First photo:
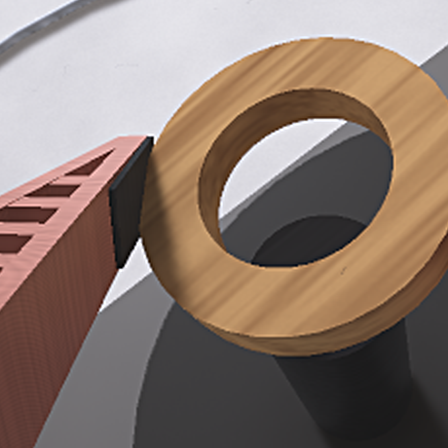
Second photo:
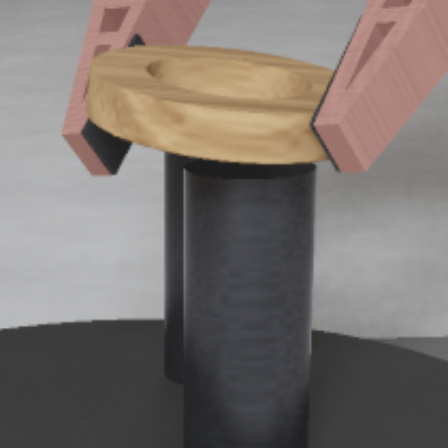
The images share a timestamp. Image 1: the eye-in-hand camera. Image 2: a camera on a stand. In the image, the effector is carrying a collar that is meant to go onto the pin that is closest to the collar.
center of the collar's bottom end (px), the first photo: (309, 200)
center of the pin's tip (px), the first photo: (321, 284)
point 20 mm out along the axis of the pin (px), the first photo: (301, 227)
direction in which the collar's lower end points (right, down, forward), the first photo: [0.25, 0.51, 0.83]
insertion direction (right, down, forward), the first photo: [0.11, 0.52, 0.85]
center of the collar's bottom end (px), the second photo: (222, 124)
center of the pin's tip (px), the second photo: (250, 166)
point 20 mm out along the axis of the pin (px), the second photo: (252, 55)
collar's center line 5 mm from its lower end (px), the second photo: (226, 96)
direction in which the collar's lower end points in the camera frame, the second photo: [-0.09, 0.88, 0.46]
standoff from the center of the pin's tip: 9.1 mm
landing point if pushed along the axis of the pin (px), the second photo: (222, 176)
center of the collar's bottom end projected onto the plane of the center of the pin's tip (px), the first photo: (317, 227)
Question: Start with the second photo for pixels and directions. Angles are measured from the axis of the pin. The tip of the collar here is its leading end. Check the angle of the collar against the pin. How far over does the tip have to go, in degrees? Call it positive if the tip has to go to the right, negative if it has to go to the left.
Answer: +7°
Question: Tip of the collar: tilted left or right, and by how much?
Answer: Left by 7°
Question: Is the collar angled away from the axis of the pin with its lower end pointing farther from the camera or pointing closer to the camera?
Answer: farther
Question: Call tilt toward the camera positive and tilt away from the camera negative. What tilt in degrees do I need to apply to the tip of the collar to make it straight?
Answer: +5°
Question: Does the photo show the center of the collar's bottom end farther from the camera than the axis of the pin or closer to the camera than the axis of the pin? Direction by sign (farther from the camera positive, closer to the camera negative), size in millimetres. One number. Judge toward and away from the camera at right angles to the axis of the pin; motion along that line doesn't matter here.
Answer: -8.7
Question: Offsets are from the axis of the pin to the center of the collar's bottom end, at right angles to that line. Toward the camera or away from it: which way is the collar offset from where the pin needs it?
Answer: Toward
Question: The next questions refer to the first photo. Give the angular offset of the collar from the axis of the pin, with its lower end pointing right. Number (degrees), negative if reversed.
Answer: 8
